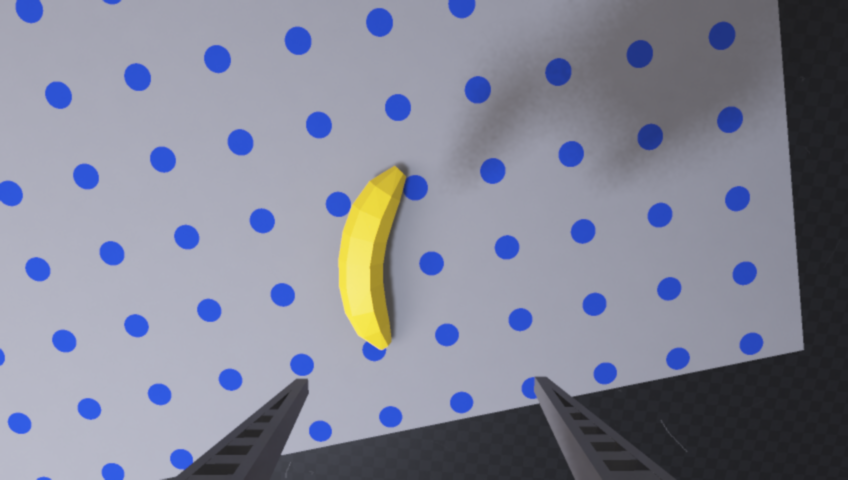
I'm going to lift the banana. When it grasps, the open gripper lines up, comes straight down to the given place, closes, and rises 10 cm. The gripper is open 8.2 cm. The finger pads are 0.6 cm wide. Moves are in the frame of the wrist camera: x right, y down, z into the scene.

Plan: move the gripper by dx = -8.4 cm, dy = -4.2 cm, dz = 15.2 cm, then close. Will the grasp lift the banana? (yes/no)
no

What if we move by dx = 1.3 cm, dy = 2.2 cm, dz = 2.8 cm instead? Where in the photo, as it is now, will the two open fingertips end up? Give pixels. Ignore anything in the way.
(357, 415) and (547, 413)

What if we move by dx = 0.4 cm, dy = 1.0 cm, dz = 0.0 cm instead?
(318, 412) and (544, 410)

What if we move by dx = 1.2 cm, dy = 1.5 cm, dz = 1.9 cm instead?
(351, 407) and (551, 405)

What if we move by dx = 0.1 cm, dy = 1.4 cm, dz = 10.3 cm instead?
(356, 349) and (490, 348)

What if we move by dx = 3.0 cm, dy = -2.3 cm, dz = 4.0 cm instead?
(397, 305) and (575, 304)

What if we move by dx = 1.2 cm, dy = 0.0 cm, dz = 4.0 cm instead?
(359, 355) and (537, 353)

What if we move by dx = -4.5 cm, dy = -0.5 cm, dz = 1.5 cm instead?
(206, 360) and (411, 358)

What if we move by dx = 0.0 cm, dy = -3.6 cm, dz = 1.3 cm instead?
(318, 283) and (525, 282)
